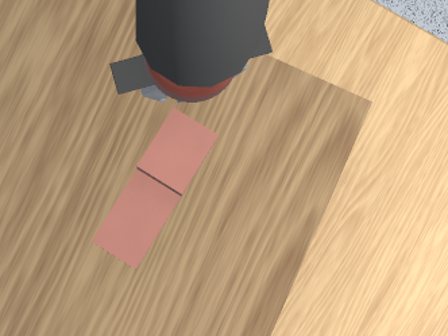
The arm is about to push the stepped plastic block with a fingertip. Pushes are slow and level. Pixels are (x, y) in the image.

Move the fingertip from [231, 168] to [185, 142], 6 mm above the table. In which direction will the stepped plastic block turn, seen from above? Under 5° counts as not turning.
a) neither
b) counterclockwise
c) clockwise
b
